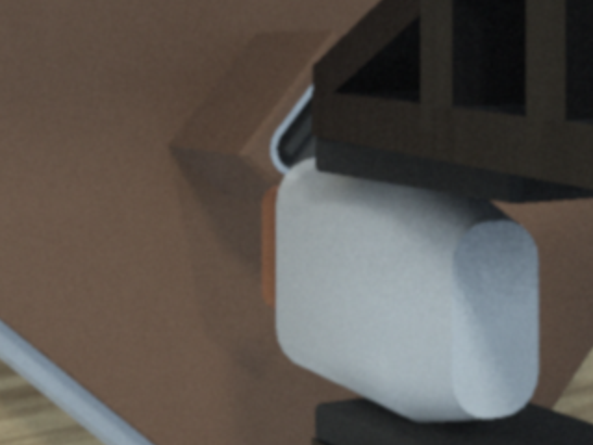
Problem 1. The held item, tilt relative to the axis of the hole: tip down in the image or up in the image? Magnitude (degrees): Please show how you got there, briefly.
Tip at [277, 246]
20 mm back along its center line: [418, 293]
If it were straight, that would be at [425, 282]
The difference has a component of 11.5 px down in the image
At about 17.81 px/mm, that's 11.5 / 17.81 = 0.6 mm
Its back end leans asin(0.6 / 20) = 2° that way, so its tip points up in the image
Answer: Up, 2°

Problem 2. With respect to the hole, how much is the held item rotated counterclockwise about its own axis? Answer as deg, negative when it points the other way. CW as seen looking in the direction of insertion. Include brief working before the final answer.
Across its tip, its midline runs from [277, 186] to [277, 306]
Matched to the hole, that would run from [313, 199] to [240, 294]
So it's rolled about 41° counterclockwise
Answer: 41

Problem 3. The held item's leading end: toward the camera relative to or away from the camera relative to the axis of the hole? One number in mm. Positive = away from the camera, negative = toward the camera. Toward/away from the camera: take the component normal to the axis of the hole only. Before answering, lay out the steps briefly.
Tip at [277, 246], hole at [318, 118]
Gap along the axis ≈ 10.1 mm
Pushed straight in, it lands at [219, 232]
Its miss has a component of 80.4 px toward the camera
Scale that way ≈ 12.15 px/mm
Offset = 80.4 / 12.15 = 6.6 mm
Answer: -6.6

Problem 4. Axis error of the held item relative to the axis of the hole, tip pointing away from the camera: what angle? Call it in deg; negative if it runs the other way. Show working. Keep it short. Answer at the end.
If it were straight, the held item would be seen about 26° from end-on
It's seen about 25° from end-on
Its back end leans 26 - 25 = 1° toward the camera, so its tip points away from the camera
Answer: 1
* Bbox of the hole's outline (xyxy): [276, 68, 359, 169]
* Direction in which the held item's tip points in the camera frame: [-0.40, 0.00, 0.92]
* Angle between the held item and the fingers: 6°
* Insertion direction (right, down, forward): [-0.42, 0.03, 0.91]
